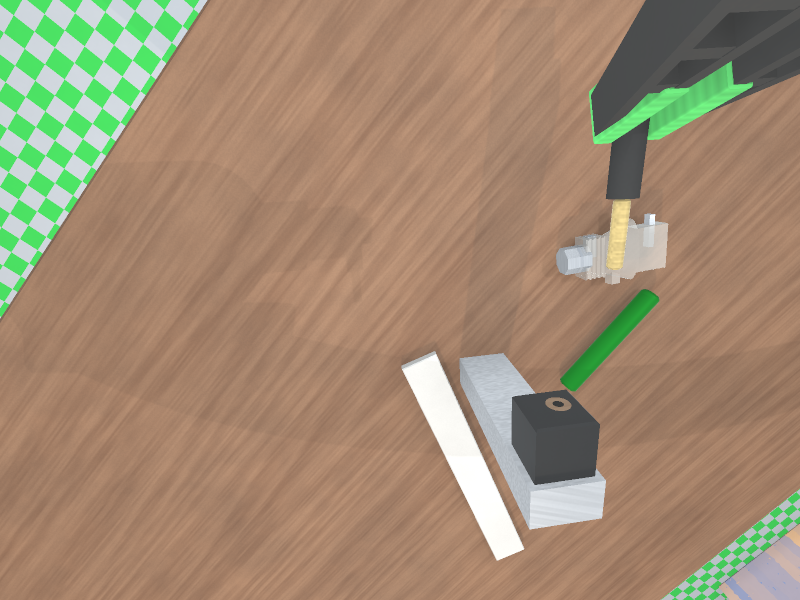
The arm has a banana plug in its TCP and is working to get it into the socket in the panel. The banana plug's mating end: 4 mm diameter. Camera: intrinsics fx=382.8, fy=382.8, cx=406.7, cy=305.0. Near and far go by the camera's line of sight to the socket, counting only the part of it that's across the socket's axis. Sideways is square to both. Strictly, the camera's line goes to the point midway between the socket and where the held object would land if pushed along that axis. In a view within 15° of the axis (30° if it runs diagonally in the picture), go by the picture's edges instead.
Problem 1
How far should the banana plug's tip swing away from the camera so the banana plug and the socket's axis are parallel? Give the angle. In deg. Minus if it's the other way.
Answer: 1
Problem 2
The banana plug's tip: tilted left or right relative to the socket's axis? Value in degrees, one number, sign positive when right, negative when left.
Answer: -1
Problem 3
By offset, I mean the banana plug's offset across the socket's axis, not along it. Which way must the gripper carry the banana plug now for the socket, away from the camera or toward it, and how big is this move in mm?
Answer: Away from the camera, 27 mm.
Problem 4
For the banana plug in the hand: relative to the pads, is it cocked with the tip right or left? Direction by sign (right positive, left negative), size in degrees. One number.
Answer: -2
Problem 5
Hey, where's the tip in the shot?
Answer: [614, 268]
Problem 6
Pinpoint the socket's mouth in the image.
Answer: [558, 404]
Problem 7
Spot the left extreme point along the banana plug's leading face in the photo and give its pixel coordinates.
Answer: [608, 268]
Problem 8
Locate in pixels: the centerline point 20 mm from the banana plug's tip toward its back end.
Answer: [623, 190]
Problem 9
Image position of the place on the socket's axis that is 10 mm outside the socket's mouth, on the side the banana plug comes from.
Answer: [559, 381]
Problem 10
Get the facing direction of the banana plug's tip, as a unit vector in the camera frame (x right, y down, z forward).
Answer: [0.05, 0.95, 0.30]
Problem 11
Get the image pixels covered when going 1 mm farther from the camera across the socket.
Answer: 1.4
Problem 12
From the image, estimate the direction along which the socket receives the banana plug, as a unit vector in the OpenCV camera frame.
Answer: [0.08, 0.95, 0.31]
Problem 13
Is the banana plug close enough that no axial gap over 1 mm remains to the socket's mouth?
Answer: No
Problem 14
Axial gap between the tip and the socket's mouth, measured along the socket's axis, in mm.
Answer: 61 mm
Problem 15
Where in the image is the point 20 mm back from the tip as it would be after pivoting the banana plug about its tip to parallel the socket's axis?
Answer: [621, 190]
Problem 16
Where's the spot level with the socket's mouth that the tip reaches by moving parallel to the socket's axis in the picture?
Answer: [596, 457]
